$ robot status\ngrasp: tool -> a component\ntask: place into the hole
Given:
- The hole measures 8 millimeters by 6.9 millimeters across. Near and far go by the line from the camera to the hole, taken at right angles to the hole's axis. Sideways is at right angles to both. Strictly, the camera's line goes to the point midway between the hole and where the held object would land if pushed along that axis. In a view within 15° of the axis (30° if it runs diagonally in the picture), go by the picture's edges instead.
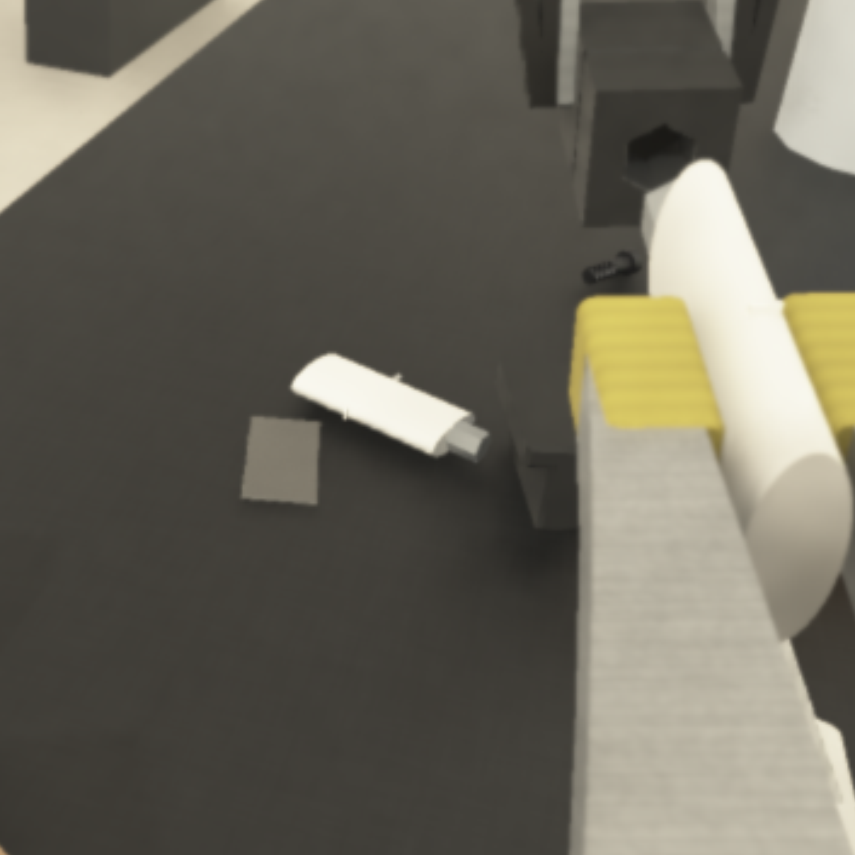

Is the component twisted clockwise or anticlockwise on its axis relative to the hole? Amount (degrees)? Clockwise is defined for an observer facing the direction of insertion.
0 degrees

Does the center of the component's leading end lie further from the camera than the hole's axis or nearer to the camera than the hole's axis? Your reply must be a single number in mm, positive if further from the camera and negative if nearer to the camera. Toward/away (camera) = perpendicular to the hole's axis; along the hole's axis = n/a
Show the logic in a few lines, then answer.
Tip at (676, 209), hole at (659, 160)
Gap along the axis ≈ 10.1 mm
Pushed straight in, it lands at (659, 160)
Its miss has a component of 0.1 px further from the camera
Scale that way ≈ 8.36 px/mm
Offset = 0.1 / 8.36 = 0.0 mm
Answer: 0.0

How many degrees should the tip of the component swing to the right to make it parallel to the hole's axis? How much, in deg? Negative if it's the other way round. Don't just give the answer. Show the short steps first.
Tip at (676, 209)
30 mm back along its center line: (739, 397)
If it were straight, that would be at (739, 397)
The difference has a component of 0.1 px to the left
At about 12.84 px/mm, that's 0.1 / 12.84 = 0.0 mm
Its back end leans asin(0.0 / 30) = 0° that way
Answer: 0
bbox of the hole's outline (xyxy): [624, 127, 695, 192]
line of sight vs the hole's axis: 30 degrees
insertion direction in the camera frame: [0.03, -0.64, 0.77]
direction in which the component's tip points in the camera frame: [0.03, -0.64, 0.76]
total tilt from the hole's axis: 0 degrees
